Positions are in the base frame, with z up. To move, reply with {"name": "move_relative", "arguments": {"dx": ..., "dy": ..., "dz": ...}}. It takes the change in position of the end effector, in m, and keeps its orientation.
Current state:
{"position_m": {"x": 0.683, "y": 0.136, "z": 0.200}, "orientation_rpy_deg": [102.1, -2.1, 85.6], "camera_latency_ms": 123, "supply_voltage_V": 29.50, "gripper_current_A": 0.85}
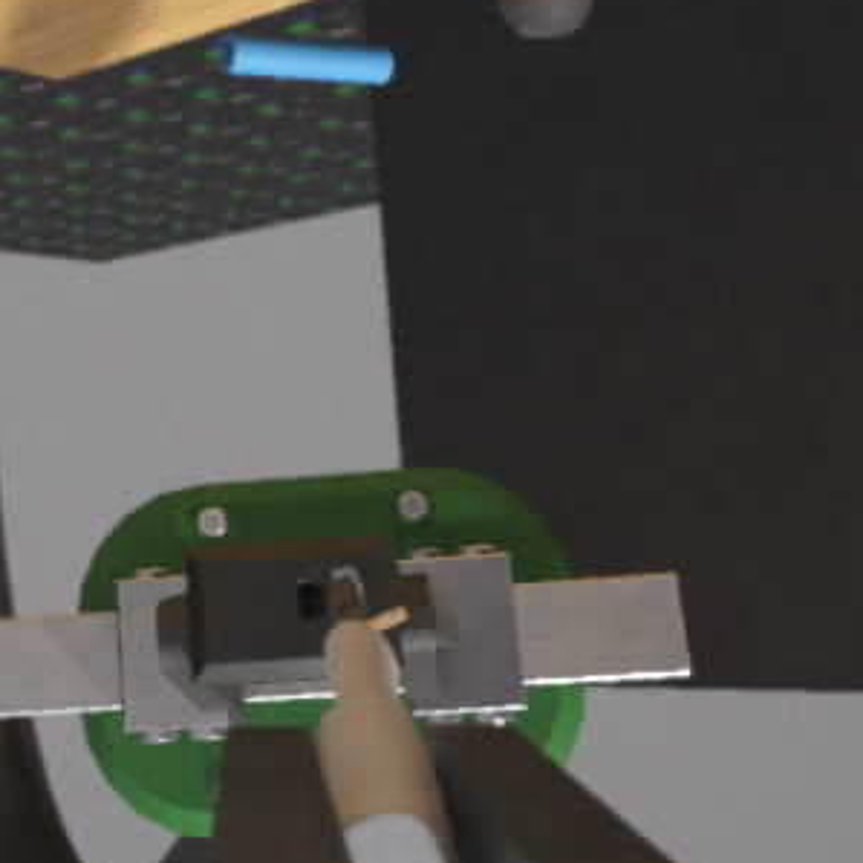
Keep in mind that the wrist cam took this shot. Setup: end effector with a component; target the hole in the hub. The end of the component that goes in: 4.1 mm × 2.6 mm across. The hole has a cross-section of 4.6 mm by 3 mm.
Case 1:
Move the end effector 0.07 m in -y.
{"name": "move_relative", "arguments": {"dx": 0.000, "dy": -0.070, "dz": 0.000}}
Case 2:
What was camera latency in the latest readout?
123 ms
